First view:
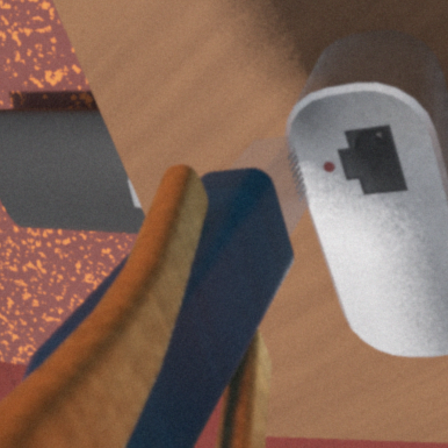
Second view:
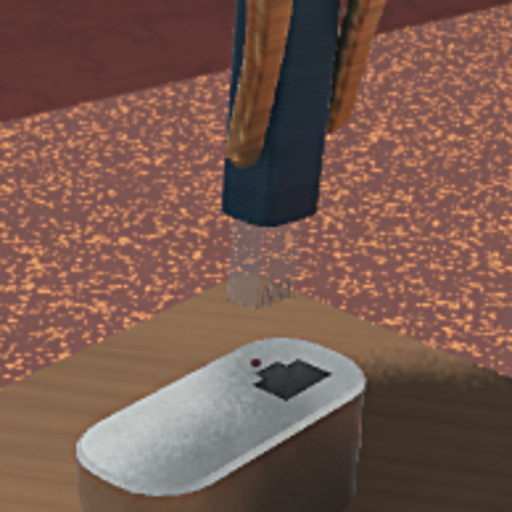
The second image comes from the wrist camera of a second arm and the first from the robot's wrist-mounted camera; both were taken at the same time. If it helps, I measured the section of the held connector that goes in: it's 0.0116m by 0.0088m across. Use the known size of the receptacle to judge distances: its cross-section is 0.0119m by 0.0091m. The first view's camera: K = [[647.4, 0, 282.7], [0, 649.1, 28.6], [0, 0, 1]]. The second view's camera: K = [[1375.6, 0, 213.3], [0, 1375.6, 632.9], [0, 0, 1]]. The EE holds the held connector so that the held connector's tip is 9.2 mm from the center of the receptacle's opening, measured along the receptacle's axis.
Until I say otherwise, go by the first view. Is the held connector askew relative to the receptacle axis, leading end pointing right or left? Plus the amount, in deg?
right, 6°
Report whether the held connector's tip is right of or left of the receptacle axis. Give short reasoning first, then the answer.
Leading end at (282, 170), receptacle at (376, 160)
Gap along the axis ≈ 9.2 mm
Pushed straight in, it lands at (296, 140)
Its miss has a component of 81.8 px left
Scale that way ≈ 5.89 px/mm
Offset = 81.8 / 5.89 = 13.9 mm
Final answer: left
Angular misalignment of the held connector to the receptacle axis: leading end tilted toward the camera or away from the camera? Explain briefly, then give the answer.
If it were straight, the held connector would be seen about 38° from end-on
It's seen about 34° from end-on
Its tail end leans 38 - 34 = 4° toward the camera, so its leading end points away from the camera
Final answer: away
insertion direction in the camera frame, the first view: [0.26, -0.37, 0.89]
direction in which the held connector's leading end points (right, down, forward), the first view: [0.33, -0.26, 0.91]
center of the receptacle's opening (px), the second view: (292, 379)
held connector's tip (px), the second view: (261, 298)
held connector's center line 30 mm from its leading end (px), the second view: (277, 124)
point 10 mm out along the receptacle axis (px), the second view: (295, 327)
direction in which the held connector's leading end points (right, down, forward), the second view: [-0.07, 0.84, 0.54]
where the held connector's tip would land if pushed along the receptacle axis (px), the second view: (259, 344)
